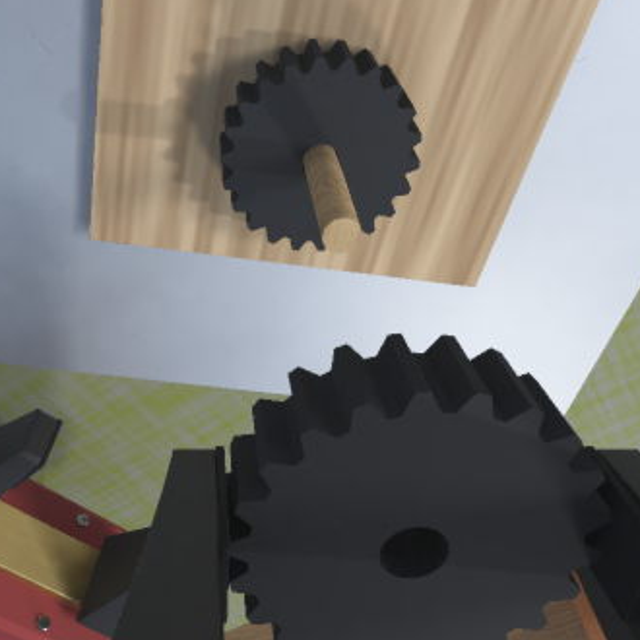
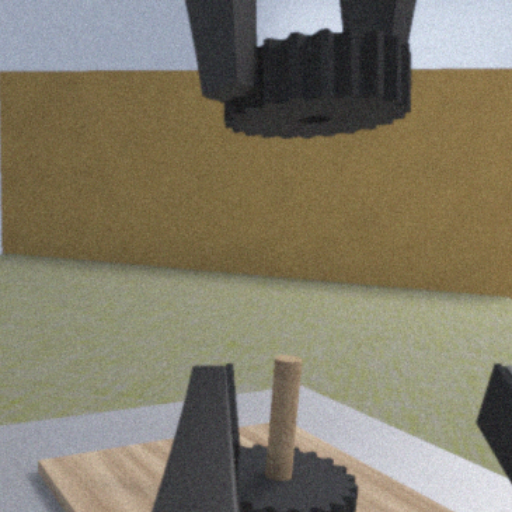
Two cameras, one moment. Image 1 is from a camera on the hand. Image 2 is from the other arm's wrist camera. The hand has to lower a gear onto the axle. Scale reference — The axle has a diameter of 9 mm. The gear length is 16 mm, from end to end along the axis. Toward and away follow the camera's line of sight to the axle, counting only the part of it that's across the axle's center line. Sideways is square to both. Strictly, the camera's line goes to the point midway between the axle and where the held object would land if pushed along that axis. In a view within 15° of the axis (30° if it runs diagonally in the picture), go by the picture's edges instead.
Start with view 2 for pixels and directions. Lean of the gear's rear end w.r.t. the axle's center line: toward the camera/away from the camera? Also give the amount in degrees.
Away, 6°
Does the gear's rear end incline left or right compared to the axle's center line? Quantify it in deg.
Left, 6°
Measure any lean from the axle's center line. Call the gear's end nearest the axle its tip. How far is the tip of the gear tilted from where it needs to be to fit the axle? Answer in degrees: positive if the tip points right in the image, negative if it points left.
+6°
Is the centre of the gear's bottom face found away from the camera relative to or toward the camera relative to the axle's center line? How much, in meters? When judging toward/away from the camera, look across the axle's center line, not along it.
Toward, 0.005 m
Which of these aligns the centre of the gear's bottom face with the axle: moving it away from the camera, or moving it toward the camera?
Away
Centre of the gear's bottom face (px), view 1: (390, 483)
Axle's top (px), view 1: (342, 236)
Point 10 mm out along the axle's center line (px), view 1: (348, 258)
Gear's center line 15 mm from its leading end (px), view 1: (412, 547)
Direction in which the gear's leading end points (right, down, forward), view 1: [0.00, -0.54, 0.84]
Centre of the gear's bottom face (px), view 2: (314, 120)
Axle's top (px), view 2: (288, 358)
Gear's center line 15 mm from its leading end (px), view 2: (314, 67)
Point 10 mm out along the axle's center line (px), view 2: (291, 328)
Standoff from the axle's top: 0.074 m
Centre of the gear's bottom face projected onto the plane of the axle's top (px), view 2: (293, 362)
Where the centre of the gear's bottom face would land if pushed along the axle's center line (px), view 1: (330, 252)
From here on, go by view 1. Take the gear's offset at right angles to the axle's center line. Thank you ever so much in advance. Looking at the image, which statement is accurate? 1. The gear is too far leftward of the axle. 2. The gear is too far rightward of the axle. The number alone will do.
1
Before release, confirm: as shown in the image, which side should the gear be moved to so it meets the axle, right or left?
Right
